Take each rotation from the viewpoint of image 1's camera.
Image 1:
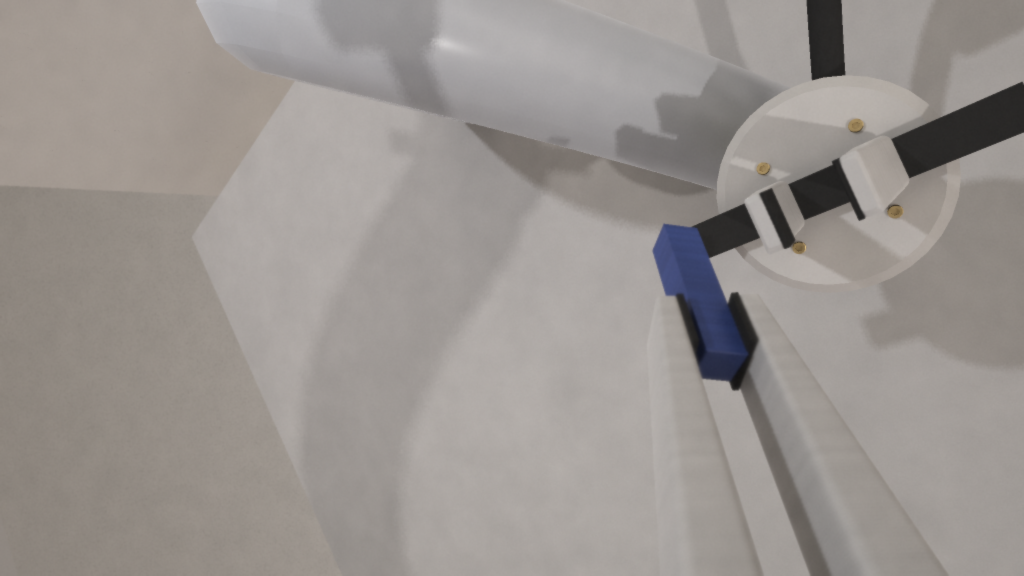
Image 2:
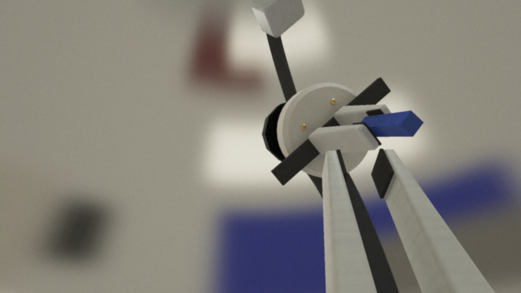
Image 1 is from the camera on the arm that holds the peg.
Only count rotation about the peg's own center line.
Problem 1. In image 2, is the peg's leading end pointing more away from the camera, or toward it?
toward

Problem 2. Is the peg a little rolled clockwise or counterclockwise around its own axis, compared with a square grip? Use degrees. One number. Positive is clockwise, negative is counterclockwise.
11
